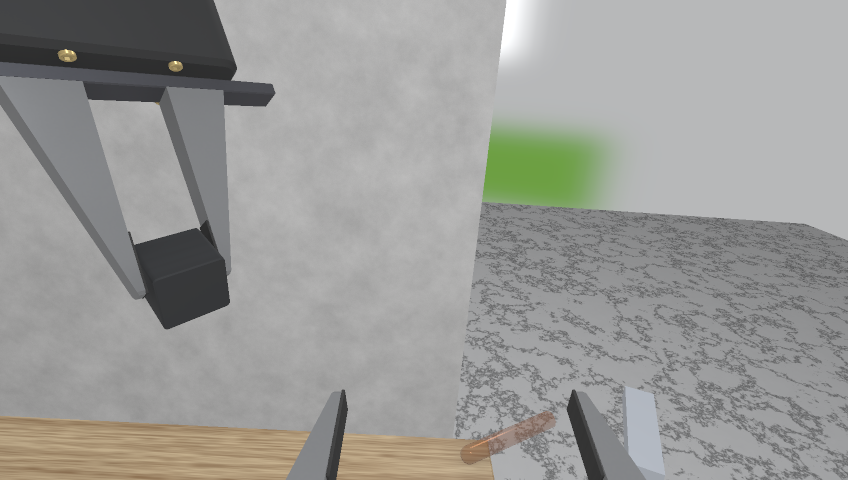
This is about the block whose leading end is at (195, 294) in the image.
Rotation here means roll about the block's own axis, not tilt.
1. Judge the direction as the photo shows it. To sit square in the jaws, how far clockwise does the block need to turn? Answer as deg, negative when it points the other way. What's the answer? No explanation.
8

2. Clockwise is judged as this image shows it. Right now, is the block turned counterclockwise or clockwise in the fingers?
counterclockwise
